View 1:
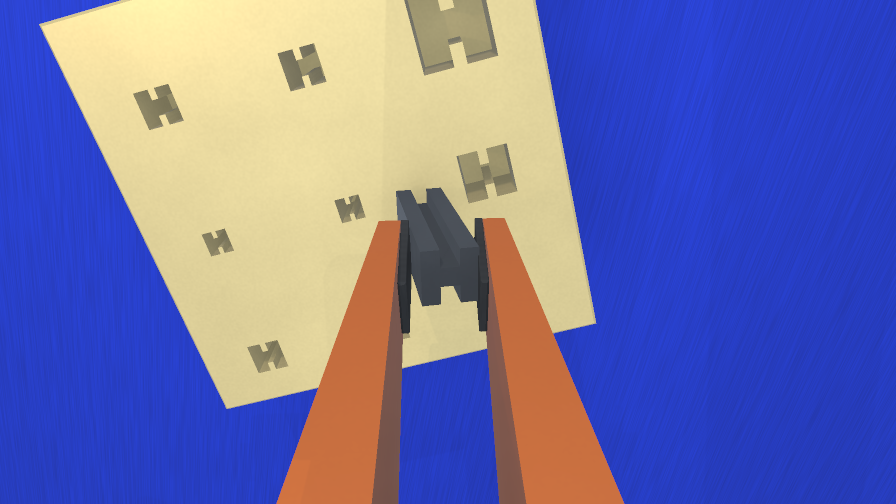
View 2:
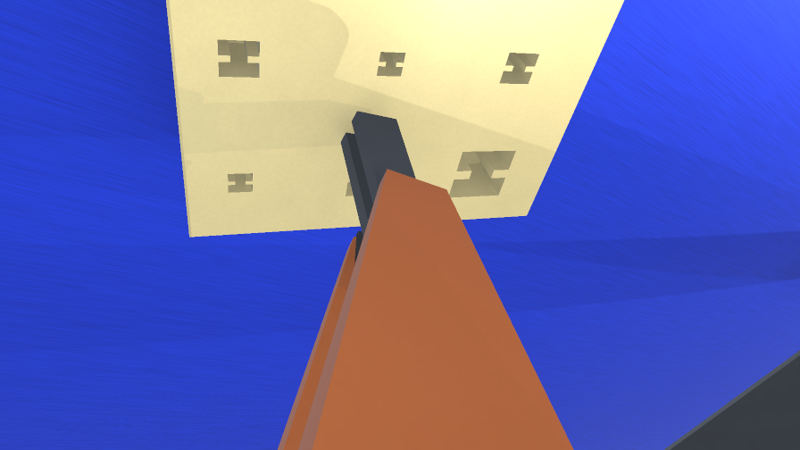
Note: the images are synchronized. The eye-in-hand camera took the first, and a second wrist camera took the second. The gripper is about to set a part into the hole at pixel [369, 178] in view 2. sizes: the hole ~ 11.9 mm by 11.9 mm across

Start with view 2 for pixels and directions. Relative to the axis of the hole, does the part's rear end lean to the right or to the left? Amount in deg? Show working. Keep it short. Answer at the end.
Leading end at [368, 130]
10 mm back along its center line: [376, 160]
If it were straight, that would be at [378, 155]
The difference has a component of 3.5 px to the left
At about 4.31 px/mm, that's 3.5 / 4.31 = 0.8 mm
Its rear end leans asin(0.8 / 10) = 5° that way, so its leading end points to the right
Answer: Left, 5°
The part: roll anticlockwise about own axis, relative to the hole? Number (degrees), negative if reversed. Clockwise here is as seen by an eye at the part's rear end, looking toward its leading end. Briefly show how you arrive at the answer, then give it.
Across its leading end, its midline runs from [348, 127] to [387, 134]
Matched to the hole, that would run from [347, 130] to [388, 130]
So it's rolled about 13° clockwise
Answer: -13
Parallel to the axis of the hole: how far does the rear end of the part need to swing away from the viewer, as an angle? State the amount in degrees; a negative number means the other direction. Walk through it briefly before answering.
If it were straight, the part would be seen about 38° from end-on
It's seen about 46° from end-on
Its rear end leans 46 - 38 = 8° away from the viewer, so its leading end points toward the viewer
Answer: -8
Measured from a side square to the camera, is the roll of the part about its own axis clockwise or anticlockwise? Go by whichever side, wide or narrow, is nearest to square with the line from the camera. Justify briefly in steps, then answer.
Across its leading end, its midline runs from [348, 127] to [387, 134]
Square to the camera, that would run from [347, 136] to [389, 124]
So it's rolled about 35° clockwise
Answer: Clockwise
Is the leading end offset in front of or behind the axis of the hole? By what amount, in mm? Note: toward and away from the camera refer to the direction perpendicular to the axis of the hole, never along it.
In front, 17.4 mm
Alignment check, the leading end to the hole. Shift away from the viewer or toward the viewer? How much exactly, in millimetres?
Away, 17.4 mm
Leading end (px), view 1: [419, 210]
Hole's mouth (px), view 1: [487, 173]
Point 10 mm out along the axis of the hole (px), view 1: [490, 186]
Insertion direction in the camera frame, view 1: [-0.02, -0.39, 0.92]
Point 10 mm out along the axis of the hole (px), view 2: [378, 203]
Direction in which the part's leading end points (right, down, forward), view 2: [-0.23, -0.80, 0.56]
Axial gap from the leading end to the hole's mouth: 2.9 mm
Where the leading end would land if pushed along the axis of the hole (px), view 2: [365, 123]
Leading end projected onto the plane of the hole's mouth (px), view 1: [419, 206]
